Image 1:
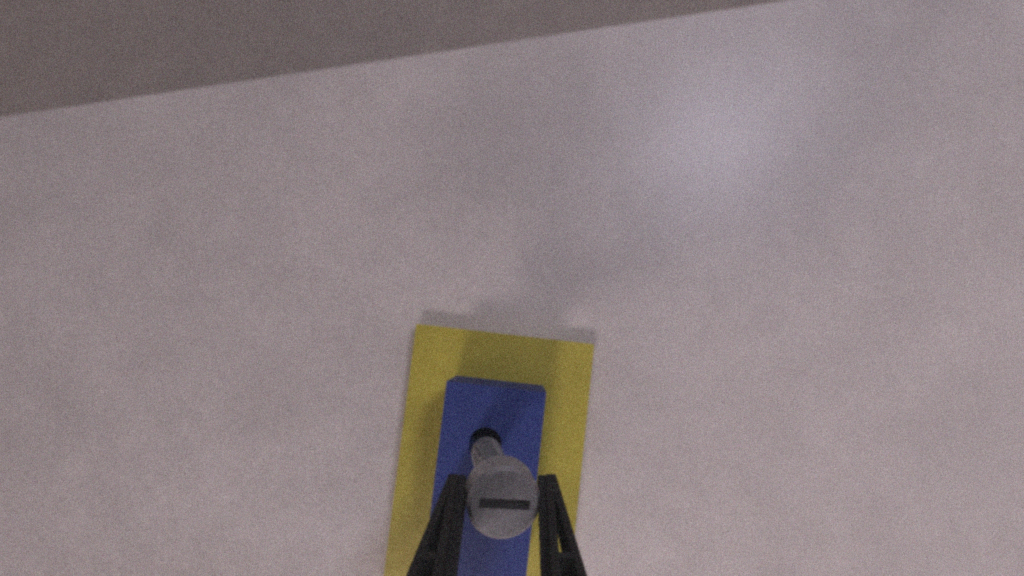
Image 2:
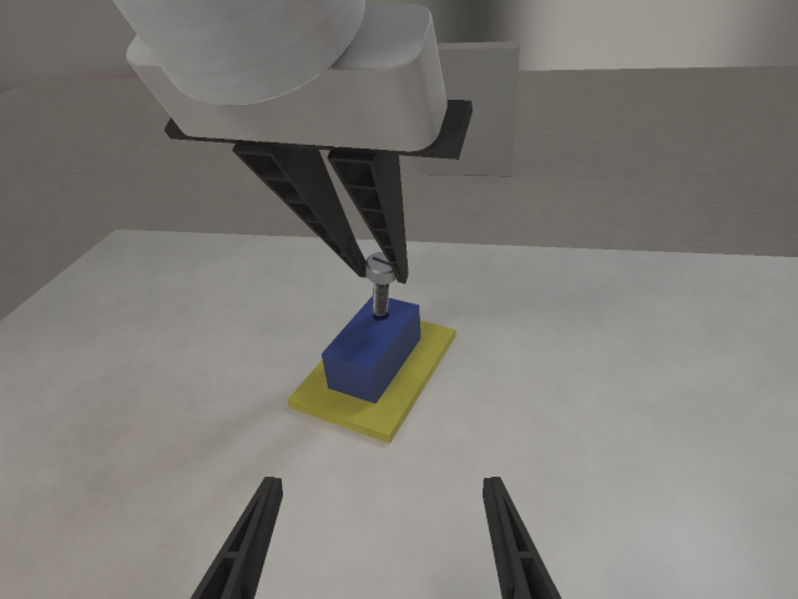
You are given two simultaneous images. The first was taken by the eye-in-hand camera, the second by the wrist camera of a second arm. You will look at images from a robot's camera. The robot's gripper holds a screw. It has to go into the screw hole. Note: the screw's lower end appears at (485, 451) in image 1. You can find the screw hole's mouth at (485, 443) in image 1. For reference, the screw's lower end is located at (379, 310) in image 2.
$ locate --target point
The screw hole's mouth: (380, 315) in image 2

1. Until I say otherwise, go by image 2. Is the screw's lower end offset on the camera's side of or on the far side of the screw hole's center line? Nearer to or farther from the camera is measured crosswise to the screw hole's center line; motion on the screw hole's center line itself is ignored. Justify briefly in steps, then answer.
Leading end at (379, 310), screw hole at (380, 315)
Gap along the axis ≈ 5.2 mm
Pushed straight in, it lands at (380, 316)
Its miss has a component of 1.4 px towards the camera
Scale that way ≈ 0.95 px/mm
Offset = 1.4 / 0.95 = 1.5 mm
Answer: camera's side
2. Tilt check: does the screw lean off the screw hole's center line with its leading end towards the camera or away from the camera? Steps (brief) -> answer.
If it were straight, the screw would be seen about 53° from end-on
It's seen about 43° from end-on
Its back end leans 53 - 43 = 10° towards the camera, so its leading end points away from the camera
Answer: away
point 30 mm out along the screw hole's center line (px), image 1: (478, 463)
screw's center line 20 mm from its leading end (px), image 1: (493, 473)
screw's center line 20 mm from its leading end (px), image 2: (381, 287)
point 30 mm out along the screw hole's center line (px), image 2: (376, 275)
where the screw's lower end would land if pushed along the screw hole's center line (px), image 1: (486, 447)
